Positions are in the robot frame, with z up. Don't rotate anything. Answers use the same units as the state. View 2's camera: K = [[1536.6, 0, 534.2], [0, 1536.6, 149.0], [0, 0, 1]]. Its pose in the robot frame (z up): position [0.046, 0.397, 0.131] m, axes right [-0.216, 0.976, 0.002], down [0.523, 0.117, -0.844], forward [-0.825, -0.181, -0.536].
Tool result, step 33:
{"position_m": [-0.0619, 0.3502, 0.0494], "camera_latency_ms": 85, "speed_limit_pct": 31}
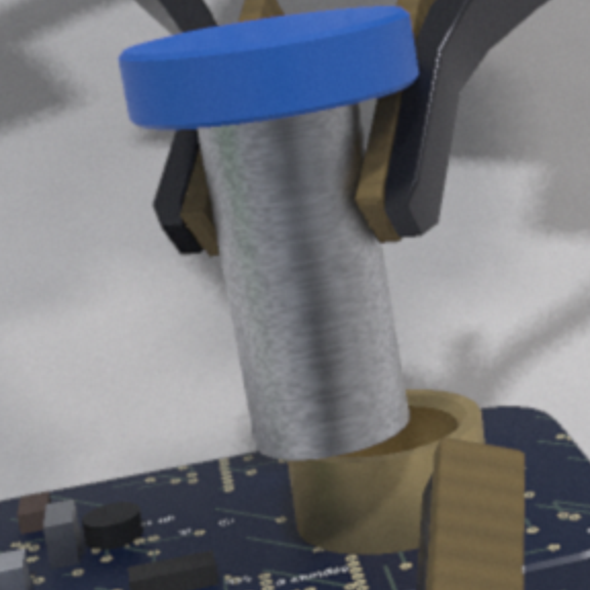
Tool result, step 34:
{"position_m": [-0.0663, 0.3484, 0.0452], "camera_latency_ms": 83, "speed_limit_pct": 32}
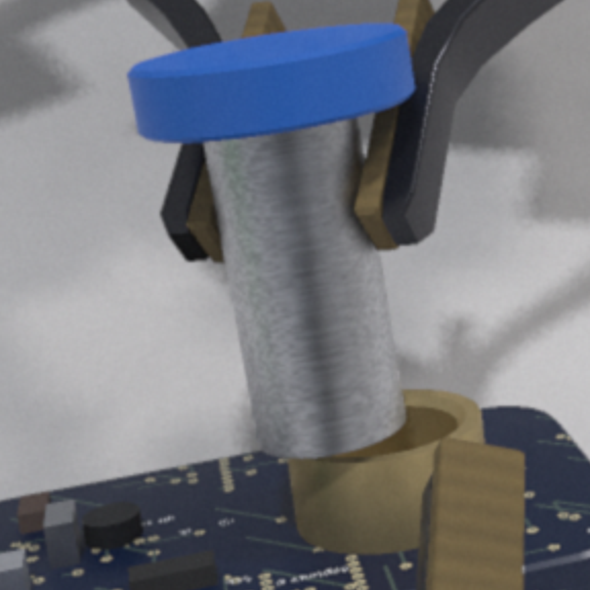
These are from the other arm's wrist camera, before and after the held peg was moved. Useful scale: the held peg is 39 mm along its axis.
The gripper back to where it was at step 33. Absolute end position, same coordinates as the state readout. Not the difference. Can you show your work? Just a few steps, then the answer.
Now at [-0.0663, 0.3484, 0.0452]
Move by [0.0044, 0.0018, 0.0042]
x: -0.0663 + 0.0044 = -0.0619
y: 0.3484 + 0.0018 = 0.3502
z: 0.0452 + 0.0042 = 0.0494
=> [-0.0619, 0.3502, 0.0494]
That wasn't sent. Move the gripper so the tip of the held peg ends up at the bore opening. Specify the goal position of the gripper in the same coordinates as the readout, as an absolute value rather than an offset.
[-0.0711, 0.3520, 0.0422]
